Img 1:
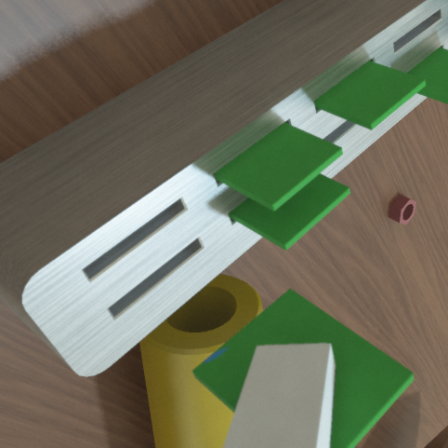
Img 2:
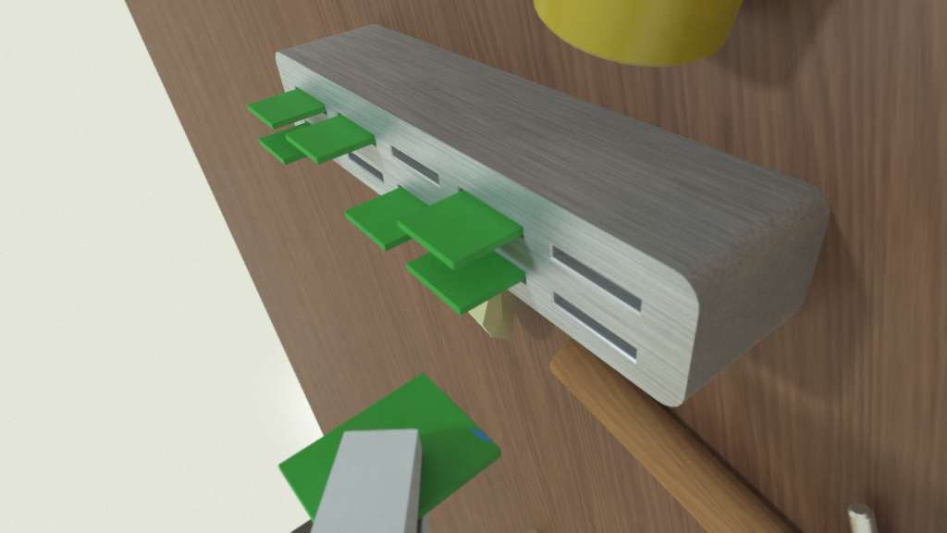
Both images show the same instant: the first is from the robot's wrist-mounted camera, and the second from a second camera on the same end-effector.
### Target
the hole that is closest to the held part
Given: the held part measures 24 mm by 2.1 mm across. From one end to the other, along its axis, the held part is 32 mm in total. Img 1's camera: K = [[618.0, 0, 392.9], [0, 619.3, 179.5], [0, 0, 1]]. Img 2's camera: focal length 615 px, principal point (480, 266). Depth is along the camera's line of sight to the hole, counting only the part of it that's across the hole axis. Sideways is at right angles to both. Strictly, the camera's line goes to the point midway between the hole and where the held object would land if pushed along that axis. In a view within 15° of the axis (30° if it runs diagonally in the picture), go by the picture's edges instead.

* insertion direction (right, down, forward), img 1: [-0.79, -0.35, 0.51]
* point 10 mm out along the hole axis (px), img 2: (557, 346)
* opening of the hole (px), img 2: (591, 324)
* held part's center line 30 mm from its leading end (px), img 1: (360, 420)
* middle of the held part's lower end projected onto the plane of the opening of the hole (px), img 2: (598, 322)
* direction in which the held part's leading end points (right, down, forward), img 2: [0.77, -0.44, 0.46]
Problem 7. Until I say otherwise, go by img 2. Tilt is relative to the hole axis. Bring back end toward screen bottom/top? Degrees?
Toward screen top, 2°
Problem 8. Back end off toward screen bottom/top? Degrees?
Toward screen bottom, 2°
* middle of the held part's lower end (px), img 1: (244, 330)
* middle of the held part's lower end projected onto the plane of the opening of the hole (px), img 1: (133, 250)
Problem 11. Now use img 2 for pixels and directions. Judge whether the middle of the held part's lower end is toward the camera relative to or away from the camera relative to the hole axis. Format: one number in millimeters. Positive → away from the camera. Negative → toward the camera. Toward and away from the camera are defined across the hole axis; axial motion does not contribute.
-3.0
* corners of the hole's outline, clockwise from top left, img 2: (552, 291), (635, 349), (634, 361), (552, 302)
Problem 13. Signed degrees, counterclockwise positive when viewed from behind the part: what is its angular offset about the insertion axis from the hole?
-3
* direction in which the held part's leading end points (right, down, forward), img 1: [-0.77, -0.37, 0.53]
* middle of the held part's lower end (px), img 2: (460, 411)
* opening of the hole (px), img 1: (138, 237)
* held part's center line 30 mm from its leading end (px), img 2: (320, 509)
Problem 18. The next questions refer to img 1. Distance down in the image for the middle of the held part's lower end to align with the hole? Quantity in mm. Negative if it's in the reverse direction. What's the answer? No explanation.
-2.7
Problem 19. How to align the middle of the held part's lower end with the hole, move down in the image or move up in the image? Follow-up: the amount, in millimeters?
up, 2.7 mm
